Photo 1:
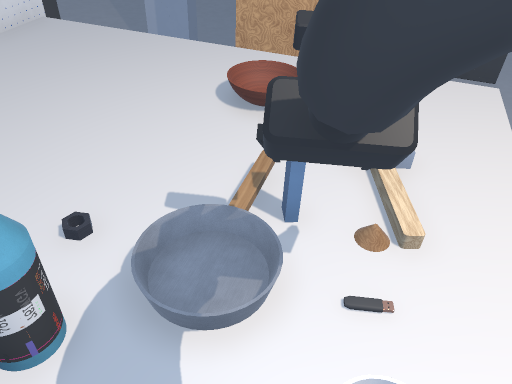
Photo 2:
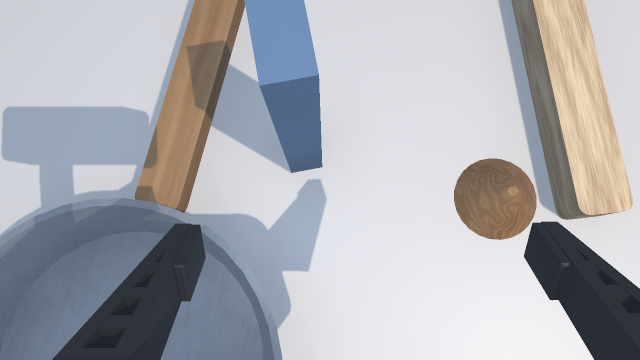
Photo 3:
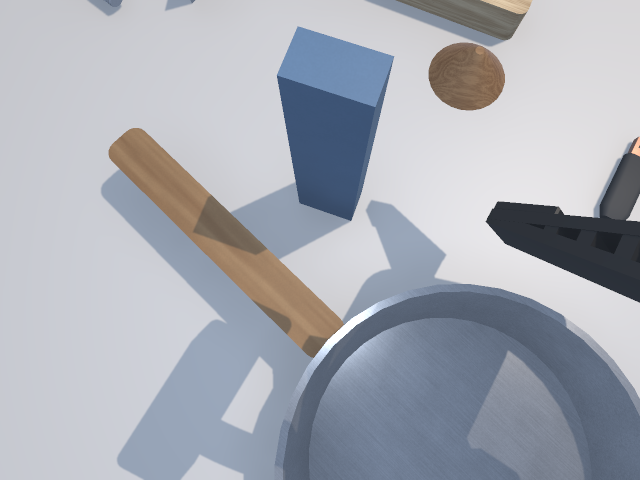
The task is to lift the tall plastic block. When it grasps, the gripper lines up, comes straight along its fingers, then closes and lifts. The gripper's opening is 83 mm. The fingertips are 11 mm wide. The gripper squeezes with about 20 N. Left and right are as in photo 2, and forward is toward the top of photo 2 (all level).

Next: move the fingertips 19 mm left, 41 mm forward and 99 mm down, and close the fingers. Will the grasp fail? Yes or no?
Yes

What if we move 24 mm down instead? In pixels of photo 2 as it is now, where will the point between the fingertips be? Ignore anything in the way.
[358, 244]

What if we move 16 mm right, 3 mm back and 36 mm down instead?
[404, 254]

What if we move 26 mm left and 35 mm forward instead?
[265, 109]

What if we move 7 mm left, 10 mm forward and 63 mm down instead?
[332, 223]
